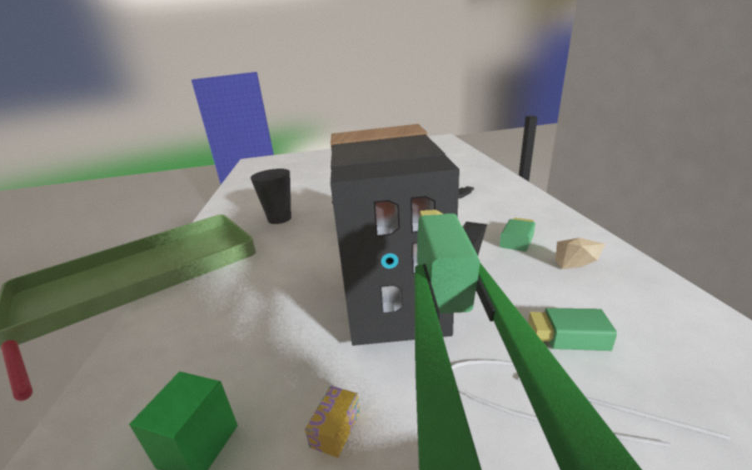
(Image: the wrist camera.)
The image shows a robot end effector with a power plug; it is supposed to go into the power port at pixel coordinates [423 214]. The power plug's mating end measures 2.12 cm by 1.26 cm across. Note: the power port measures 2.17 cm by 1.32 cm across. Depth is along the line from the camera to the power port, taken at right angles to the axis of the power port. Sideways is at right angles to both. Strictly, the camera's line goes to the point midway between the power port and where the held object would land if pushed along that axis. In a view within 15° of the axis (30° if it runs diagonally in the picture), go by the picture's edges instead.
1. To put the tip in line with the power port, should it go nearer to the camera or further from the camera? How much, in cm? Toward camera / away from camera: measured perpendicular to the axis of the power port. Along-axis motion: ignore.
further, 0.9 cm

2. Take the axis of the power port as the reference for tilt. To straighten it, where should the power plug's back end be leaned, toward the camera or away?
It should be leaned toward the camera.

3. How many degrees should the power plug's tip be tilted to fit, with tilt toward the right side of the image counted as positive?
-3.4°

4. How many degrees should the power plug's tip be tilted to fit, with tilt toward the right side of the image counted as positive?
-3.4°

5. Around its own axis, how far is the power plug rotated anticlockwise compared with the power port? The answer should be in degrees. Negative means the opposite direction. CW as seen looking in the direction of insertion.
-2.1

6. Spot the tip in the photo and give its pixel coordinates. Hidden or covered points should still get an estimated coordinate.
(431, 228)

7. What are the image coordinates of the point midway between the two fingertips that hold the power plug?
(446, 267)

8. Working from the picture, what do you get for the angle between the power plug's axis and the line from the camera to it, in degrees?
30.6°

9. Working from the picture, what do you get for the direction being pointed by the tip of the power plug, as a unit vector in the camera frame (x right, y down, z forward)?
[0.01, -0.53, 0.85]

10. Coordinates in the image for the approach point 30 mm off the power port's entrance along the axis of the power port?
(434, 235)

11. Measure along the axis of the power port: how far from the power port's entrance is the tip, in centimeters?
3.8 cm

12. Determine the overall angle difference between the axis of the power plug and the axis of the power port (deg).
4.1°
